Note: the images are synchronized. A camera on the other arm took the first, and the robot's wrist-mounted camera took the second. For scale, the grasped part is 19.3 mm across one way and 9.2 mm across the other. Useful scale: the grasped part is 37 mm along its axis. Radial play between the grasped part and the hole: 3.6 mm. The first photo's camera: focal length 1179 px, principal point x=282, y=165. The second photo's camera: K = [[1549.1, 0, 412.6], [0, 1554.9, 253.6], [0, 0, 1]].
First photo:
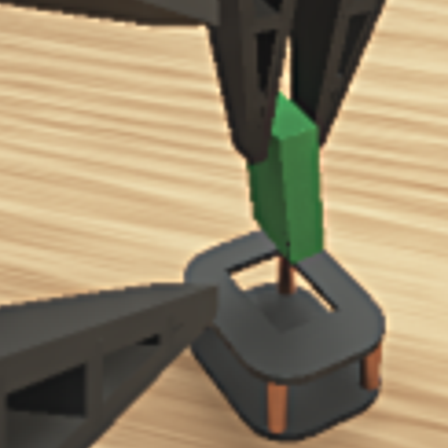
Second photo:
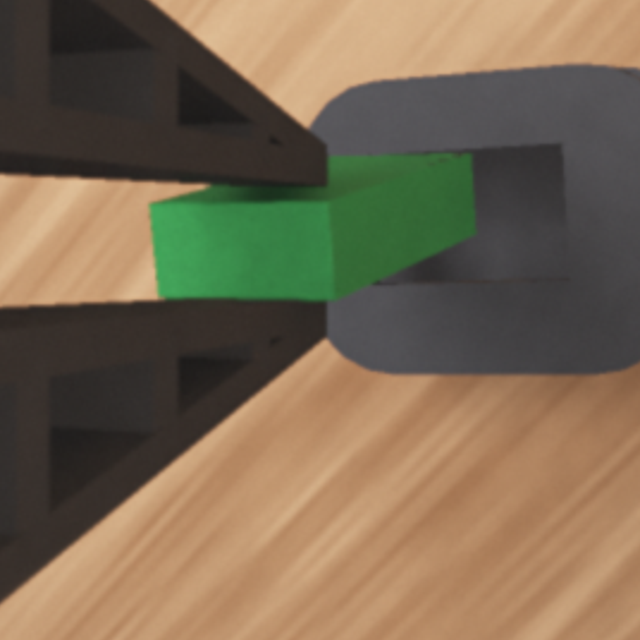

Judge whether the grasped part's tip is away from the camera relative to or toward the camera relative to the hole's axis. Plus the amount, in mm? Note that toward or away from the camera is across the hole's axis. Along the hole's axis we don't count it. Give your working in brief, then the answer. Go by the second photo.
The second photo: tip at x=396, y=194, hole at x=463, y=216
The first photo: tip at x=288, y=234, hole at x=281, y=288
Let g be the gap along the axis, d the offset away from the second photo's camera, and s the offset downward in the second photo
s ≈ -3.8 mm
In the second photo it looks 7.2 mm out along the axis: 0.37 g + 0.93 d + 0.02 s = 7.2
In the first photo it looks 13.0 mm out along the axis: 0.74 g + 0.54 d - 0.4 s = 13.0
Solving: g = 13.8 mm, d = 2.3 mm
So: away, 2.3 mm
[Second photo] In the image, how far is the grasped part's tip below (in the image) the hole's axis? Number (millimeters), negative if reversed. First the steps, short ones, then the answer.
Tip at x=396, y=194, hole at x=463, y=216
Gap along the axis ≈ 13.8 mm
Pushed straight in, it lands at x=441, y=188
Its miss has a component of 30.7 px up in the image
Scale that way ≈ 8.15 px/mm
Offset = 30.7 / 8.15 = 3.8 mm
So: -3.8
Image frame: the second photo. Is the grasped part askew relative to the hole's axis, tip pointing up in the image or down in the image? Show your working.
Tip at x=396, y=194
30 mm back along its center line: x=273, y=239
If it were straight, that would be at x=270, y=211
The difference has a component of 28.1 px down in the image
At about 10.26 px/mm, that's 28.1 / 10.26 = 2.7 mm
Its tail end leans asin(2.7 / 30) = 5° that way, so its tip points up in the image
So: up
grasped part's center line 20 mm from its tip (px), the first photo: x=282, y=169
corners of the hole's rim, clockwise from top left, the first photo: x=225, y=269, x=282, y=247, x=339, y=309, x=280, y=334
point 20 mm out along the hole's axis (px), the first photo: x=281, y=225
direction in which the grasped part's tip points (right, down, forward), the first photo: [0.07, 0.77, 0.63]
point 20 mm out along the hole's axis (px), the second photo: x=397, y=228
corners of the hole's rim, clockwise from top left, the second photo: x=362, y=155, x=562, y=142, x=570, y=280, x=370, y=285
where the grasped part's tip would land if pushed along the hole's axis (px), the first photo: x=287, y=277
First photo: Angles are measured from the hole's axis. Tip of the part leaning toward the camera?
No
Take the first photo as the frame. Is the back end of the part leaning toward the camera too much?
Yes
